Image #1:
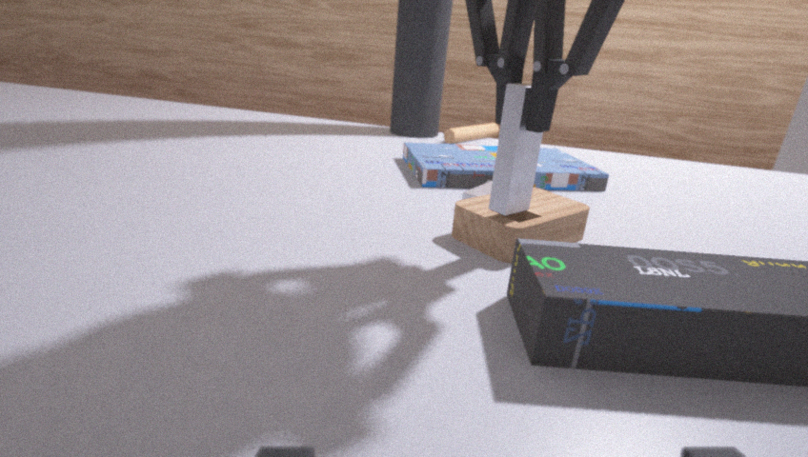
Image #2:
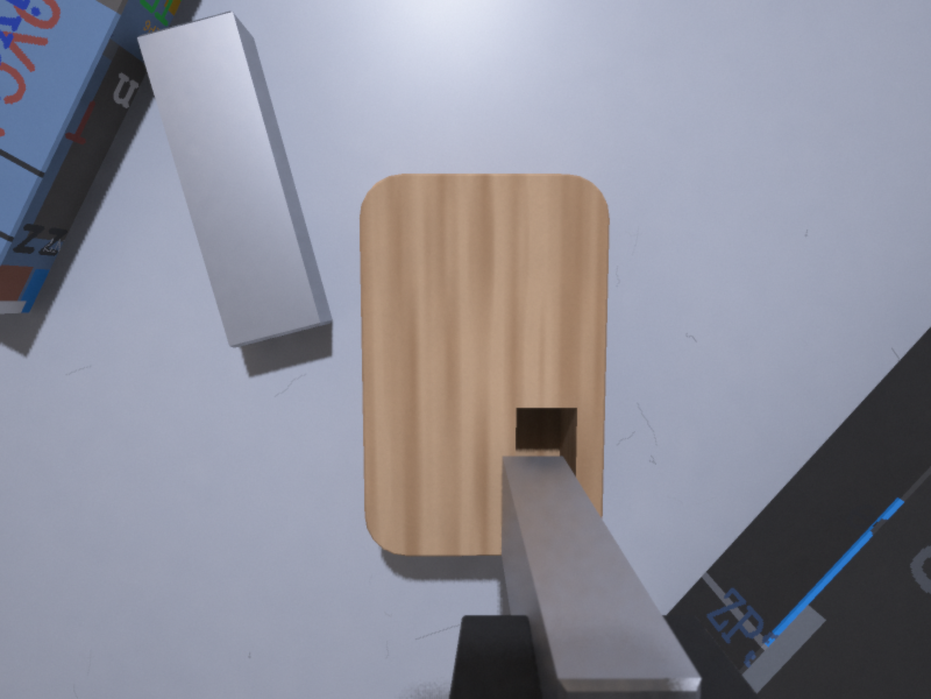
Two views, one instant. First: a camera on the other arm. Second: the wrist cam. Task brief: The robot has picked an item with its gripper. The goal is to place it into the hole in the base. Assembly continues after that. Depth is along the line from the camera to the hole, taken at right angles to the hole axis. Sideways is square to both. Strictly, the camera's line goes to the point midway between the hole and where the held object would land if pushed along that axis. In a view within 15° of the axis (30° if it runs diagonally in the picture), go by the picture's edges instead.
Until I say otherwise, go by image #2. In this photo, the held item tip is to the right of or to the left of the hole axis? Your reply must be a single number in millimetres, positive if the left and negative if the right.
6.5
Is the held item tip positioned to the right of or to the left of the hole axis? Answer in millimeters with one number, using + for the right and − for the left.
-6.5
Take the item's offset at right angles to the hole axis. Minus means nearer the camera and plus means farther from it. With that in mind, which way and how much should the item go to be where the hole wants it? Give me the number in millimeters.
-6.8 mm
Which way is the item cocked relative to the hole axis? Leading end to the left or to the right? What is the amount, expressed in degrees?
0 degrees
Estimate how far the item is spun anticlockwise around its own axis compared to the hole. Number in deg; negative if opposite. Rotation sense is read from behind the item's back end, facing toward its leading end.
0
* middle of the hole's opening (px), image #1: (522, 215)
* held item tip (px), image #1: (508, 210)
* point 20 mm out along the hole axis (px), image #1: (527, 182)
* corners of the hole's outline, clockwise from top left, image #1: (501, 215), (524, 209), (542, 216), (519, 222)
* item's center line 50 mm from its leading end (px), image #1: (523, 121)
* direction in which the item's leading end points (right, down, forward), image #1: [-0.07, 0.93, 0.37]
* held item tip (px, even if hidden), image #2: (531, 505)
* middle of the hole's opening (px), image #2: (545, 458)
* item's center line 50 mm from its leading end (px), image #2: (582, 659)
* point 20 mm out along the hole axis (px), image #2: (562, 490)
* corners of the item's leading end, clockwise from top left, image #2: (505, 458), (558, 458), (557, 550), (504, 551)
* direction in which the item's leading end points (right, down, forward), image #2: [-0.01, -0.10, 1.00]
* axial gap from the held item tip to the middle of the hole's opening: 4.0 mm
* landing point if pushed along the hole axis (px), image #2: (529, 498)
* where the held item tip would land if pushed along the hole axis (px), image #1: (507, 216)
